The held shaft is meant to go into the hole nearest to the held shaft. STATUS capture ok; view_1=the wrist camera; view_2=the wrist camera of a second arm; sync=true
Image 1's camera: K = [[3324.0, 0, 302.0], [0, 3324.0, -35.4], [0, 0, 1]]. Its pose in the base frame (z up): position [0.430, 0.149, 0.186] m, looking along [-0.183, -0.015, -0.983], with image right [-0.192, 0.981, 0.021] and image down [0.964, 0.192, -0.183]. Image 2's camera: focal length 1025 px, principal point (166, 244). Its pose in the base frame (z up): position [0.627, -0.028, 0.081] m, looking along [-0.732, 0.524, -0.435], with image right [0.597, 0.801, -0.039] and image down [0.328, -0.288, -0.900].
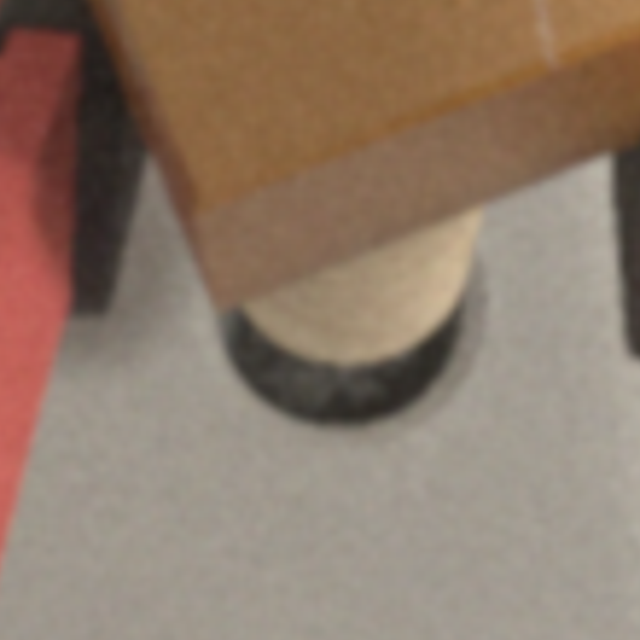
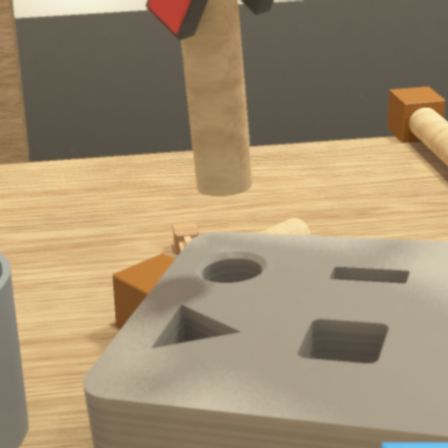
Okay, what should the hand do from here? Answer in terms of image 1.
It's lined up and straight, so push it straight in.
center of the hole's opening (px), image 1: (339, 300)
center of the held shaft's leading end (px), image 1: (346, 238)
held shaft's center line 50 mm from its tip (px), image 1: (351, 76)
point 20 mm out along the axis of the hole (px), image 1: (340, 256)
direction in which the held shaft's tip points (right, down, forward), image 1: [0.01, 0.25, 0.97]
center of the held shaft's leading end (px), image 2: (224, 185)
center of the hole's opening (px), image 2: (231, 266)
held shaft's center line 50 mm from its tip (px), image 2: (209, 20)
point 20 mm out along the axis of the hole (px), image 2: (225, 207)
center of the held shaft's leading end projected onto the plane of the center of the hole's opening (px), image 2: (232, 266)
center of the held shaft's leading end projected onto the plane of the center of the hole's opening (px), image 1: (344, 299)
